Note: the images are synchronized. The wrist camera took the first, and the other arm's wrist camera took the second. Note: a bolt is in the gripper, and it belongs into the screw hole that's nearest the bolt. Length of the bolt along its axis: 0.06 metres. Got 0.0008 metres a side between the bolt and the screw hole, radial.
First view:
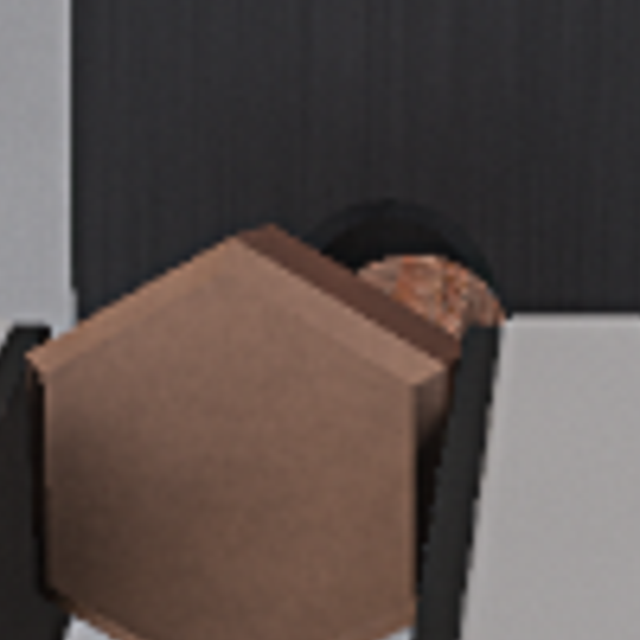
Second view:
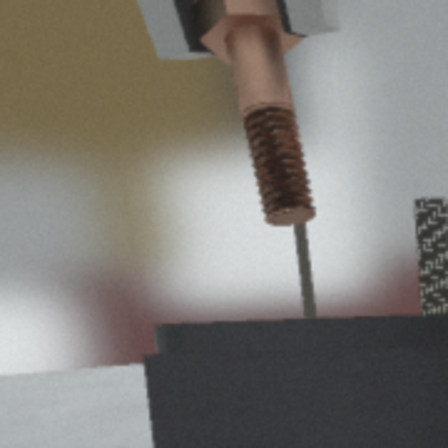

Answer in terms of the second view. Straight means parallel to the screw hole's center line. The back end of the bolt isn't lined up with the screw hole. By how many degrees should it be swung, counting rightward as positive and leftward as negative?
+8°
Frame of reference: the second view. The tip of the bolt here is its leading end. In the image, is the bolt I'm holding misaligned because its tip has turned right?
Yes
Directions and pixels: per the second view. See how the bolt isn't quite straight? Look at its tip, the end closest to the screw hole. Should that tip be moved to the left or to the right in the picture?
Left
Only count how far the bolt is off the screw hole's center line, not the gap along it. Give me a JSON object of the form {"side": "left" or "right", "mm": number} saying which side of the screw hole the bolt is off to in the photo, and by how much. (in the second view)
{"side": "right", "mm": 4}
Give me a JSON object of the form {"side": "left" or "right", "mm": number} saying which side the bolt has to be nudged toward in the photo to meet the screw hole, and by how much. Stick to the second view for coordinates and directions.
{"side": "left", "mm": 4}
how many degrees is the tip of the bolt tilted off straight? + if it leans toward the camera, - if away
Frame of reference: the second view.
+4°
